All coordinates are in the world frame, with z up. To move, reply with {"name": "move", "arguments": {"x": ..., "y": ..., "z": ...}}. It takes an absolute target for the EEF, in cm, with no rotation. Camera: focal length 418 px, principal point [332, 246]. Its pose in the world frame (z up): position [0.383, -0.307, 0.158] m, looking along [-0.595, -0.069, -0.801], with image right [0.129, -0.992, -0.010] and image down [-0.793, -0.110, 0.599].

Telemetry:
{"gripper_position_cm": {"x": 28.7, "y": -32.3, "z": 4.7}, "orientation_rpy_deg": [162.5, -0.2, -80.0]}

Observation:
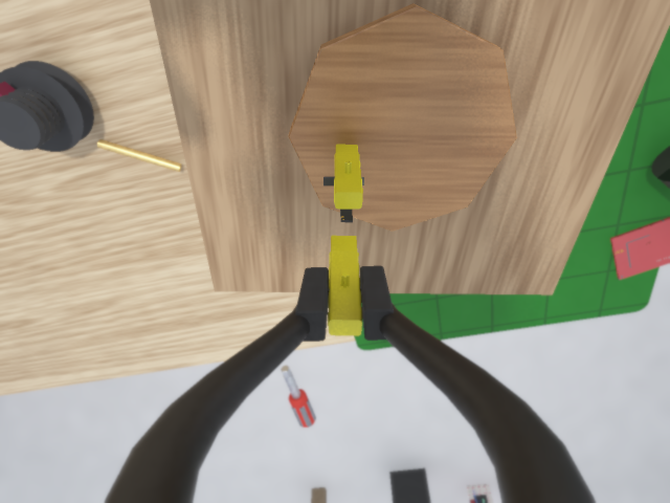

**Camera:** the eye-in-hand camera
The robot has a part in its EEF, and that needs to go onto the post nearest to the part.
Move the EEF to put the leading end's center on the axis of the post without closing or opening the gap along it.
{"name": "move", "arguments": {"x": 28.6, "y": -32.5, "z": 4.7}}
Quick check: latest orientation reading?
[162.5, -0.2, -80.0]
